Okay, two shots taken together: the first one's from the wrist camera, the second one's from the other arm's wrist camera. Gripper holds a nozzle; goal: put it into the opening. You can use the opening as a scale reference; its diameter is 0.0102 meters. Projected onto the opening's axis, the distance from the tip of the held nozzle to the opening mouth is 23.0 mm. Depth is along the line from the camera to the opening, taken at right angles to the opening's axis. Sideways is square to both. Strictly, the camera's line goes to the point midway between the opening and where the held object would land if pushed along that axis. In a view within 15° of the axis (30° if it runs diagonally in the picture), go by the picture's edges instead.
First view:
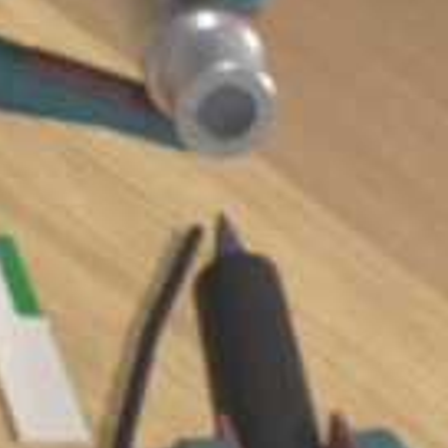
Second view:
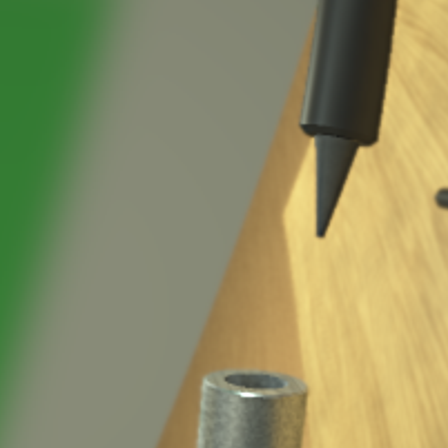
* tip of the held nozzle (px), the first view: (220, 215)
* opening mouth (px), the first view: (227, 113)
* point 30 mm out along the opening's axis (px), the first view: (268, 198)
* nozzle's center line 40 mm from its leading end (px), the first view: (262, 410)
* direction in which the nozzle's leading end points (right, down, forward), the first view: [0.05, -0.54, 0.84]
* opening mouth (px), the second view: (256, 380)
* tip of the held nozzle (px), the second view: (319, 238)
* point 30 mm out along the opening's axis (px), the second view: (269, 188)
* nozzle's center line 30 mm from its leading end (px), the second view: (351, 47)
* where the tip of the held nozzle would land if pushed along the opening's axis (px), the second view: (307, 385)
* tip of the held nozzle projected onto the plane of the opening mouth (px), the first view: (194, 149)
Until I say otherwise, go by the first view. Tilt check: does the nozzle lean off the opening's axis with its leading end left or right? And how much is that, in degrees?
right, 6 degrees
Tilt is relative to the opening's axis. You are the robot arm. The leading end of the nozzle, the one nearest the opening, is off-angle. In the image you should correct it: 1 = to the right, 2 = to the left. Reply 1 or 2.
2
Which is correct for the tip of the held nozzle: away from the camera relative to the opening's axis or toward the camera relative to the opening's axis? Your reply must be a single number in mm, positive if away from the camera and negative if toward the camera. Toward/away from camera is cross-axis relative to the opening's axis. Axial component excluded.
3.6
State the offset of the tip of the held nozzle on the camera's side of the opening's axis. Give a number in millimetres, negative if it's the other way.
-3.6
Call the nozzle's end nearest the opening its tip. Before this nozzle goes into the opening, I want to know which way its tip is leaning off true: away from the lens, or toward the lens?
Toward the lens
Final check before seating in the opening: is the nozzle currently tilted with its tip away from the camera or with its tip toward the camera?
It is tilted with its tip 7° toward the camera.
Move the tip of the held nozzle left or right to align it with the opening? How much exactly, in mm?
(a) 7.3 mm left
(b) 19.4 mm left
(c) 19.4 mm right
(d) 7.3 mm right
d
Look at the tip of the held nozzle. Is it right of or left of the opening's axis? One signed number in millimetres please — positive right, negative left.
-7.3
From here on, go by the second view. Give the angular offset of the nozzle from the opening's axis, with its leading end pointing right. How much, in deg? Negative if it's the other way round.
-8
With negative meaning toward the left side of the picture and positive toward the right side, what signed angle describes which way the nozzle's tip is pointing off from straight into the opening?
-8°
